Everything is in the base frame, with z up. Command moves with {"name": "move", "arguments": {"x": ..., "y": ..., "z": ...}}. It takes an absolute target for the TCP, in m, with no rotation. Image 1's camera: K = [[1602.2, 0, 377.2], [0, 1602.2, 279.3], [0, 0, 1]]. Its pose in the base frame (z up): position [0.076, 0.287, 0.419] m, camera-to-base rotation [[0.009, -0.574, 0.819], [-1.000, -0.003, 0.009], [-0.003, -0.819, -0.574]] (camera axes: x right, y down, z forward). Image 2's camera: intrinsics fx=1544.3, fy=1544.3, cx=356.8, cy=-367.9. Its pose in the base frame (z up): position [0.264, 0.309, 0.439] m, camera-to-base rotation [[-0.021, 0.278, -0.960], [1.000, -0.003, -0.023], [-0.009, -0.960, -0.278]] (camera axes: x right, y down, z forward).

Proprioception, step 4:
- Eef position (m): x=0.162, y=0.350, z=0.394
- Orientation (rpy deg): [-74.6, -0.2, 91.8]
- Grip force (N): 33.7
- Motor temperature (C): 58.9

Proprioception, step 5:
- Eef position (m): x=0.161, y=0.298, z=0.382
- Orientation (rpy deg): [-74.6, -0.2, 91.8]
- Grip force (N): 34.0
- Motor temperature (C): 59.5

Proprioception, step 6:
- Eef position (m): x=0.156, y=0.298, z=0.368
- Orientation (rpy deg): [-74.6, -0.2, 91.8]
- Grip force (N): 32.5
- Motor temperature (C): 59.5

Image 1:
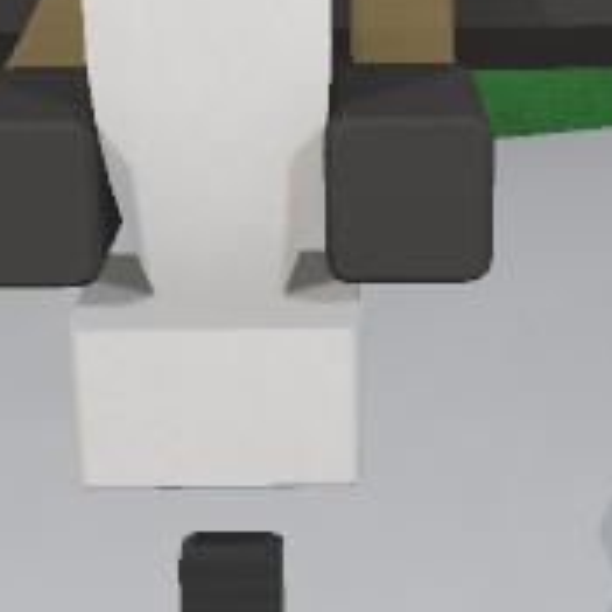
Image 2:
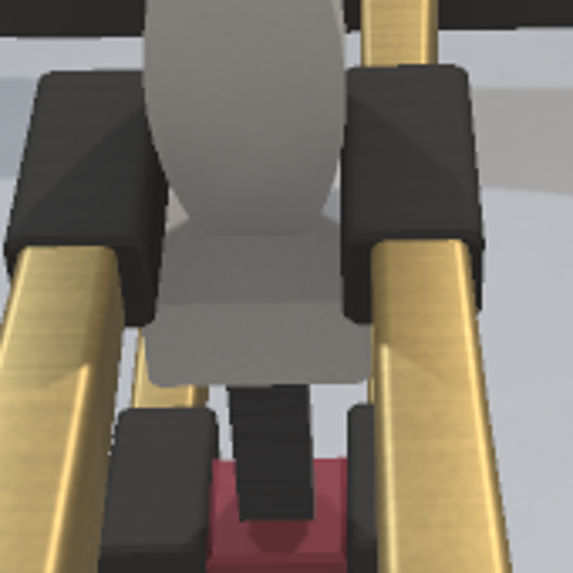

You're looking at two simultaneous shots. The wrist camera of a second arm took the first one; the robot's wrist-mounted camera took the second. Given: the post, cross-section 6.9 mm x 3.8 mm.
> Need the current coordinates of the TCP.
x=0.156, y=0.298, z=0.368
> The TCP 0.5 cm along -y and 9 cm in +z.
{"name": "move", "arguments": {"x": 0.156, "y": 0.293, "z": 0.458}}
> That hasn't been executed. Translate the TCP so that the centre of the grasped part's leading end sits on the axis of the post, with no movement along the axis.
{"name": "move", "arguments": {"x": 0.156, "y": 0.298, "z": 0.368}}
